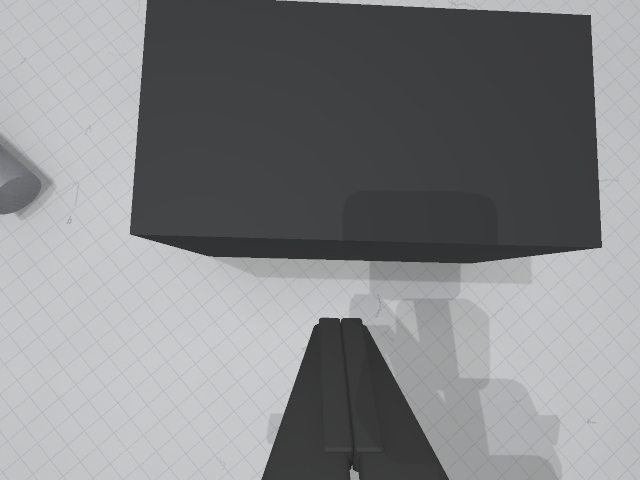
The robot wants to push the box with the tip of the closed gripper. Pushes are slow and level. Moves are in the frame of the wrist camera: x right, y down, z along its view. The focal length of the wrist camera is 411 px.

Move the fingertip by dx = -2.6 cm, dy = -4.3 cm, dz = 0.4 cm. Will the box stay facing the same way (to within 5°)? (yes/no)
no
